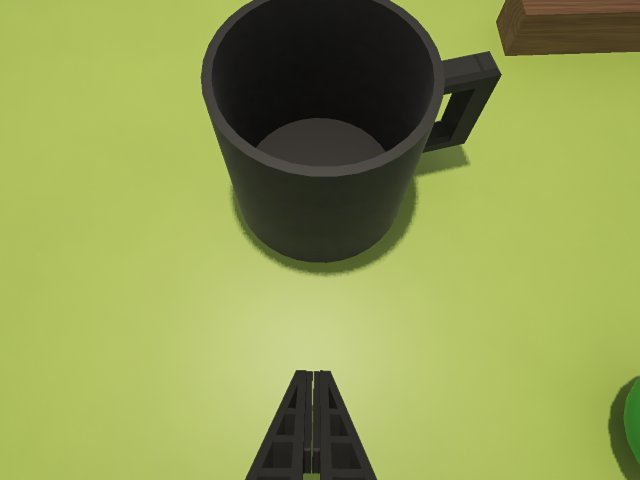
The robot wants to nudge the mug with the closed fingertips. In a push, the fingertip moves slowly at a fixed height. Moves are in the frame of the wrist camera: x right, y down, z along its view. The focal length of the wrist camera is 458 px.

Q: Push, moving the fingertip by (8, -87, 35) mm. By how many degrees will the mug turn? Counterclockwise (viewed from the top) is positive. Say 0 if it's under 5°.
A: 0

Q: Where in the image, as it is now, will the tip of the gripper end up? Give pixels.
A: (335, 135)

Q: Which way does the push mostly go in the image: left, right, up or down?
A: up

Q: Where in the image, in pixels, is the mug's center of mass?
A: (333, 145)

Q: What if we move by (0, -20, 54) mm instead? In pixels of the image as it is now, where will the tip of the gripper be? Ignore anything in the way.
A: (314, 298)

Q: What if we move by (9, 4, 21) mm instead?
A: (337, 374)

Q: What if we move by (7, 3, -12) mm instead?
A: (336, 404)

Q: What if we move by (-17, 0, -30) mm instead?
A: (242, 416)
